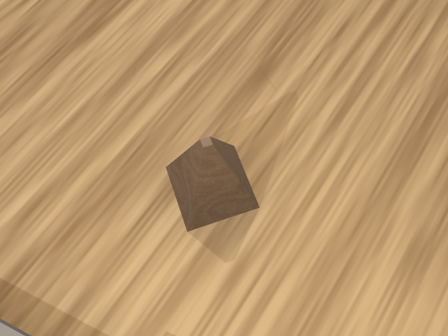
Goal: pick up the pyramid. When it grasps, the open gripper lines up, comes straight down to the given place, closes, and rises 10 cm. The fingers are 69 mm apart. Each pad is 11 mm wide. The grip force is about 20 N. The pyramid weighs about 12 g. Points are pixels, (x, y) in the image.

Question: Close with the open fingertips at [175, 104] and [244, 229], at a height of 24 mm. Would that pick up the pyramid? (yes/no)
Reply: yes
